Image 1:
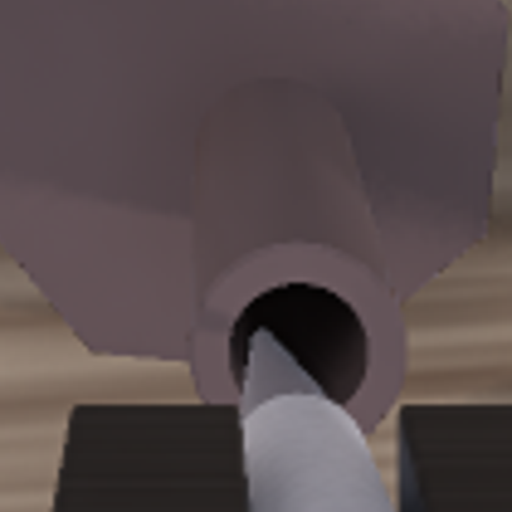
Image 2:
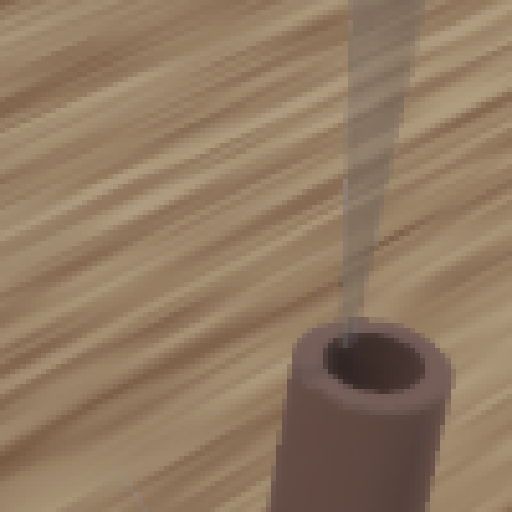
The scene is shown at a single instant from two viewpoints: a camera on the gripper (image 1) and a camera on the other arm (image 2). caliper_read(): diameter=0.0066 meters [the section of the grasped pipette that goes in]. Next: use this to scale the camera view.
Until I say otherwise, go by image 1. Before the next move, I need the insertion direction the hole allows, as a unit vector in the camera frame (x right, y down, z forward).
[0.03, -0.03, 1.00]

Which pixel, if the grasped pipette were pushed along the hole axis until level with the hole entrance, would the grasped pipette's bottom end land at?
(261, 332)

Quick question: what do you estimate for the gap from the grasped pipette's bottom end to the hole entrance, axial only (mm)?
2.1

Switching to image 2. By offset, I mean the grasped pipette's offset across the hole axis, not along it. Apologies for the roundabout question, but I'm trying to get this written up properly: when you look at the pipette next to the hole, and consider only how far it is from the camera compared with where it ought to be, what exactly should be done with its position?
Move it farther from the camera

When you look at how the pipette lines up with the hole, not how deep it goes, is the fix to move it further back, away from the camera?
Yes

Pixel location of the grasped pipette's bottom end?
(346, 344)

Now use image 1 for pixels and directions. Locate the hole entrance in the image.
(298, 352)

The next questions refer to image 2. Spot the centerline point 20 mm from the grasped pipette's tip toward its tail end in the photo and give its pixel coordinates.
(371, 138)

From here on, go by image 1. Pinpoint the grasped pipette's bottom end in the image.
(262, 340)

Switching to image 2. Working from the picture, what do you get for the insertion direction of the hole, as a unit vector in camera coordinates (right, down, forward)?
[-0.06, 0.81, 0.59]

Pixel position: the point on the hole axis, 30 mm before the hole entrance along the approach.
(426, 62)

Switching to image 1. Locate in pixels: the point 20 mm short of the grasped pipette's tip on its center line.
(279, 400)

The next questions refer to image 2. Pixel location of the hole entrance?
(373, 362)

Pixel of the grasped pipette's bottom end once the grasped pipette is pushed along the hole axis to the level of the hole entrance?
(343, 363)

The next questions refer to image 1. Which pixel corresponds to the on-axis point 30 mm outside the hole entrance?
(316, 495)

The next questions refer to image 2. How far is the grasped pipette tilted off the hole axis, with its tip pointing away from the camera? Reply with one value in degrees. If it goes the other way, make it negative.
-4

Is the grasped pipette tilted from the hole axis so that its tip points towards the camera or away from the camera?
towards
